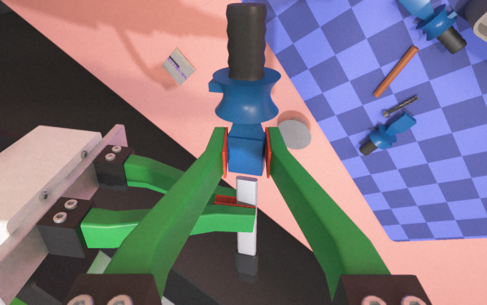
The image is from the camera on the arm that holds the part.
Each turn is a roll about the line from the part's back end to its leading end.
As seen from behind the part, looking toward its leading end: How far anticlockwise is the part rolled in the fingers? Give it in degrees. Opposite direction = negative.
-13
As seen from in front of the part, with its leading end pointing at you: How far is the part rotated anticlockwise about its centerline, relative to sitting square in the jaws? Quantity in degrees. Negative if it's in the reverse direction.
13
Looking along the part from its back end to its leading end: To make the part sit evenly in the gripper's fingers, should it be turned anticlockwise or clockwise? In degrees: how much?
13° anticlockwise
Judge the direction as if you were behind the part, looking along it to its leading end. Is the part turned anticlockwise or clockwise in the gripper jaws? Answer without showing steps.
clockwise
